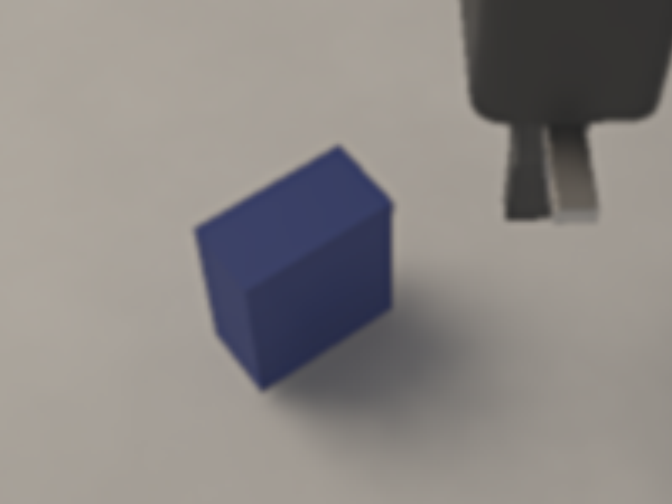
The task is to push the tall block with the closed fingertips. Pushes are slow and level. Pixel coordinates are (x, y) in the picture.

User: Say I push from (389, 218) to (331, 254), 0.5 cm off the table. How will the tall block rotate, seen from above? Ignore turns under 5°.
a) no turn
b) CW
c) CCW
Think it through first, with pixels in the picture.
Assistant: In the picture, it goes mostly left.
The center of mass is at (299, 271). Projected to the push's height, it's at (303, 314).
The push's line passes above the center of mass.
Pushing left, above the center of mass, turns it counterclockwise.
Answer: c
